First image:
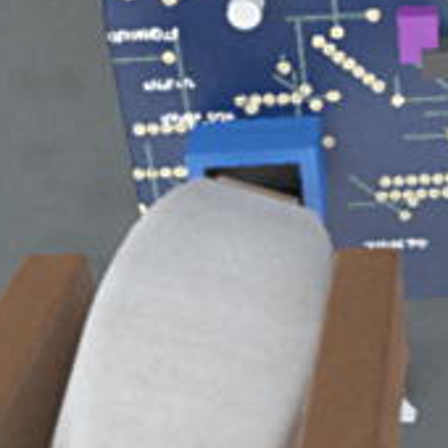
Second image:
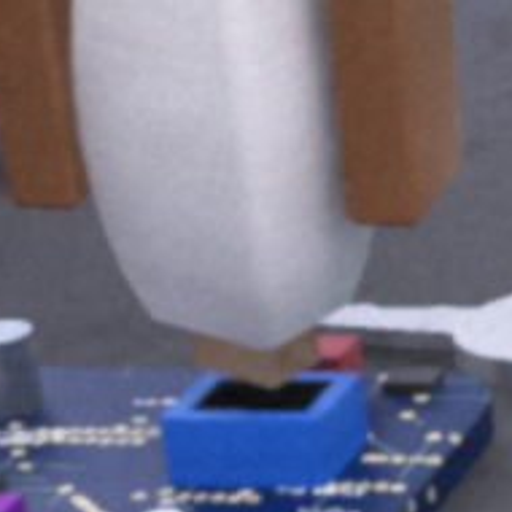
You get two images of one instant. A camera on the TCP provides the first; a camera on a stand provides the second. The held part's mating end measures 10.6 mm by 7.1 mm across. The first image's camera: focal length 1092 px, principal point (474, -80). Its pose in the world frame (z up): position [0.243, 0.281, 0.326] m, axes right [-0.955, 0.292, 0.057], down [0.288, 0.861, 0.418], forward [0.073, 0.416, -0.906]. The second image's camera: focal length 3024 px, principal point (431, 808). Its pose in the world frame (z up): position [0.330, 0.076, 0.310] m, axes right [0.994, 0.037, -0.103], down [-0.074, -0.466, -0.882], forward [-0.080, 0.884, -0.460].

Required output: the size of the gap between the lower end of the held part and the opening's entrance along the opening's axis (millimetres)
3.2
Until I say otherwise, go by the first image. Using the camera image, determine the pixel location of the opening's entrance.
(255, 192)
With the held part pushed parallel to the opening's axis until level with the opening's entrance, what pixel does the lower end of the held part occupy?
(255, 192)
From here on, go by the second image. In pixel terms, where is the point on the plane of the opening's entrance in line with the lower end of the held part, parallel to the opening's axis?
(261, 395)
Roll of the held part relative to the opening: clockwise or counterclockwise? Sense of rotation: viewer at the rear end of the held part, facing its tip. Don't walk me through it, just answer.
clockwise
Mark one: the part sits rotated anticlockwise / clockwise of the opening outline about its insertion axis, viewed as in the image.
clockwise
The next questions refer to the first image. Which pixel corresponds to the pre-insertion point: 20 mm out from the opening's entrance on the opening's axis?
(233, 305)
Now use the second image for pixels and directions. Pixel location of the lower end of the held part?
(257, 364)
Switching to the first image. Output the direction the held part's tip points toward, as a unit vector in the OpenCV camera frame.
[0.00, -0.34, 0.94]
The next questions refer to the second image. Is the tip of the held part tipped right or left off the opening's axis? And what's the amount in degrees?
1.0° left
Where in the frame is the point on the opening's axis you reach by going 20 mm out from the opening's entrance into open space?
(235, 200)
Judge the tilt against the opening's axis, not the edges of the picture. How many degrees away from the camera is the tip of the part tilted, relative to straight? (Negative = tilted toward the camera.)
6.2°
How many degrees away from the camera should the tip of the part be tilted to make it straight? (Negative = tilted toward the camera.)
-6.2°
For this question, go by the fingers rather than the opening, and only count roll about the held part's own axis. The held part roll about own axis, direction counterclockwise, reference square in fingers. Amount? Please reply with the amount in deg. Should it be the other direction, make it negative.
-21.0
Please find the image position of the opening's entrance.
(261, 395)
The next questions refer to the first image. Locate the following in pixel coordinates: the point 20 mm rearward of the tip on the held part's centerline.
(217, 313)
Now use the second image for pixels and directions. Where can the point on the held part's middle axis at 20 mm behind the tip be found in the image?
(235, 174)
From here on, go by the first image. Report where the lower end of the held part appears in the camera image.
(252, 208)
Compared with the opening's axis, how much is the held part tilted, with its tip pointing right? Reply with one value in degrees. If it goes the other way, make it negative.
4.6
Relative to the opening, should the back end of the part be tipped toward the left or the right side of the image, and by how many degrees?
Toward the right side, 4.6 degrees
